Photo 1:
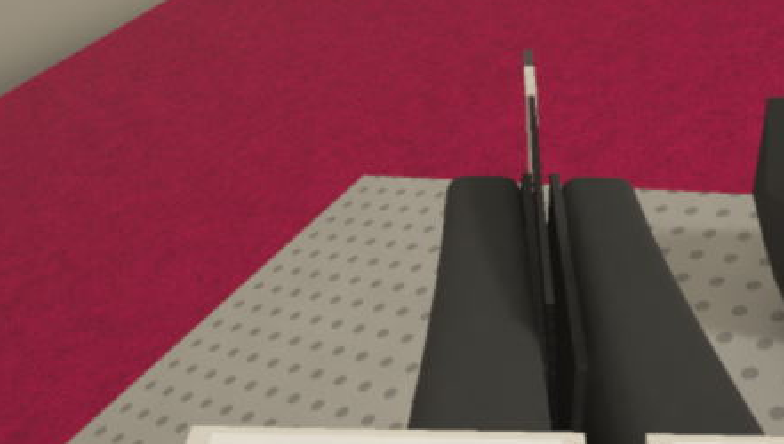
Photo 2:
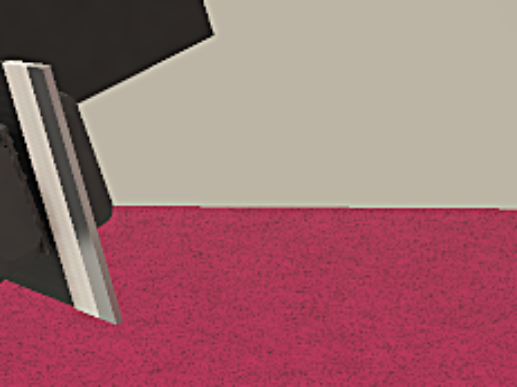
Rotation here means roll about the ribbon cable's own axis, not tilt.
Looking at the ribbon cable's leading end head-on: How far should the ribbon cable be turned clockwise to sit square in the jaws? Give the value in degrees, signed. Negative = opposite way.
-4
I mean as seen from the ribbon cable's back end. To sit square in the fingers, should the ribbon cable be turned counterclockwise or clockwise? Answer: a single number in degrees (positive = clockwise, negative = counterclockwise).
4
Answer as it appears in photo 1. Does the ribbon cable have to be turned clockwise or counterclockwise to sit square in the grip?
Clockwise
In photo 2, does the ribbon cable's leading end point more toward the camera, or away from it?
Toward
